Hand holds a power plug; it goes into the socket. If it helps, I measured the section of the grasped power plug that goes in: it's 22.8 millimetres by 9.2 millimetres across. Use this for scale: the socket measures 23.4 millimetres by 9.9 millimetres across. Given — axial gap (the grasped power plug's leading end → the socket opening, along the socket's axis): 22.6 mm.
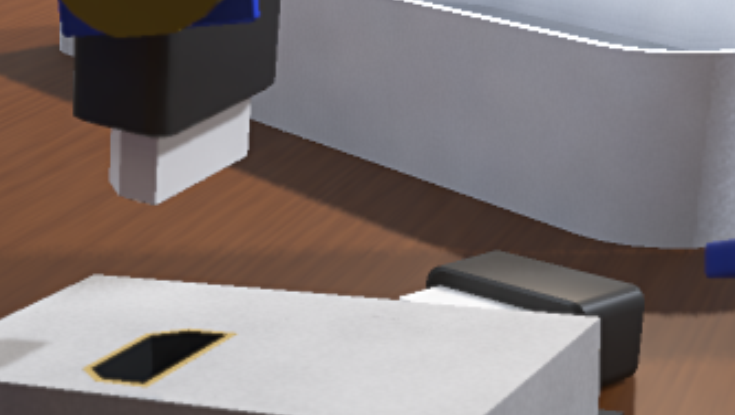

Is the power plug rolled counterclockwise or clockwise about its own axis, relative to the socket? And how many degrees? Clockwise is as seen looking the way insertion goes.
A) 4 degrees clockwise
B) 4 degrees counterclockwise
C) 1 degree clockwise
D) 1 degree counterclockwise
A
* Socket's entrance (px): [154, 355]

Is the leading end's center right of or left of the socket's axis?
Right

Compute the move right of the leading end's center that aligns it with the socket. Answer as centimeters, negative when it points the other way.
-0.4

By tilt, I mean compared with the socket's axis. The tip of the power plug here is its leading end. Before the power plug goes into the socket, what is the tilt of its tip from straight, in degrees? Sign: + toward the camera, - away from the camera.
-9°

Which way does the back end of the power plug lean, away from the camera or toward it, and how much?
Toward the camera, 9 degrees.
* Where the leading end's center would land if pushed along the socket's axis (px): [180, 340]

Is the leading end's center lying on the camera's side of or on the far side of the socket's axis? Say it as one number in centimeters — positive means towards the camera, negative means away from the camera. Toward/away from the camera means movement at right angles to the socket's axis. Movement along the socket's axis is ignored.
-0.6

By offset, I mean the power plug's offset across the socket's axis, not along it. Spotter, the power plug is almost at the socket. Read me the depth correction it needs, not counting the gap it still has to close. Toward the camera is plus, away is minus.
+6 mm
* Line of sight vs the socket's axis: 73 degrees
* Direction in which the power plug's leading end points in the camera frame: [-0.01, 0.88, 0.47]
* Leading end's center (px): [172, 173]
